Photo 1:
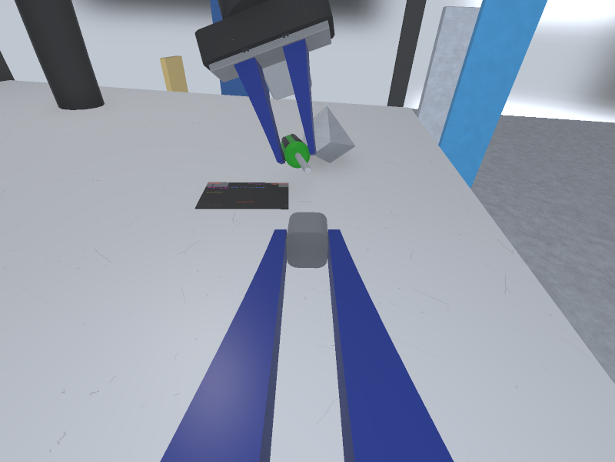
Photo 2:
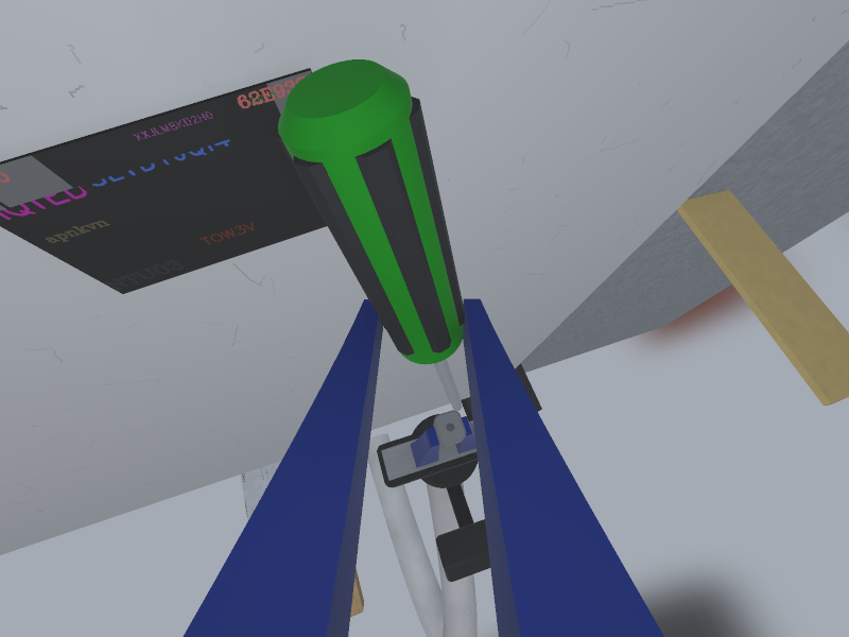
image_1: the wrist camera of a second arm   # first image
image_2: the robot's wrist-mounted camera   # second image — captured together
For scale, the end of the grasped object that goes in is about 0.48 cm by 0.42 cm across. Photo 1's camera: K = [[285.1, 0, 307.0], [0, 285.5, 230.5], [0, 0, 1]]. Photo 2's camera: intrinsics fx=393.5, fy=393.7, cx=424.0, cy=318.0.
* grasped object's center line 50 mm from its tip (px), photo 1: [299, 158]
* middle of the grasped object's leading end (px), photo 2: [457, 406]
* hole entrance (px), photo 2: [450, 427]
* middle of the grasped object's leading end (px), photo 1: [308, 171]
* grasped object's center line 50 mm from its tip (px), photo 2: [438, 356]

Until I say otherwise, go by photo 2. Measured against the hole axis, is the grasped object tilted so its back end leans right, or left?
left

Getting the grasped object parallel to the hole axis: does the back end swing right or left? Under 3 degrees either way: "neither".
right
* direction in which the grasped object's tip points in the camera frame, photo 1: [0.13, 0.39, -0.91]
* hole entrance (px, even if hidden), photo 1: [307, 227]

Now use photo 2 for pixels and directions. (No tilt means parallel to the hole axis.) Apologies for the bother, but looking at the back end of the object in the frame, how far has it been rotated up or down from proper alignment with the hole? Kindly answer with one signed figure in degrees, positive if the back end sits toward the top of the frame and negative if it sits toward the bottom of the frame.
+8°

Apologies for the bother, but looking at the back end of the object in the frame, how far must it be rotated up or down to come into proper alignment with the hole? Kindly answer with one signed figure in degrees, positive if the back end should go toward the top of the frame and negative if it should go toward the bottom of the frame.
-8°
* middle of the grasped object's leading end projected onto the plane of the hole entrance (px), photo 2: [447, 428]
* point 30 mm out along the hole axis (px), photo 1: [309, 196]
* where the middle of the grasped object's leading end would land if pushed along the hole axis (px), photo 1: [304, 227]

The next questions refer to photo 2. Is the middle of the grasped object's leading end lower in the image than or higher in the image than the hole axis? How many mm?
lower, 1 mm
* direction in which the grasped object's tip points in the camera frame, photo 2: [0.20, 0.52, 0.83]
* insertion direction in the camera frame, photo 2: [-0.01, 0.41, 0.91]
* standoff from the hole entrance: 63 mm

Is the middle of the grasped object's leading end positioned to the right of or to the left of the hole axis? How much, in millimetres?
left, 2 mm

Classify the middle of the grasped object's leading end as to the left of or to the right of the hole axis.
left
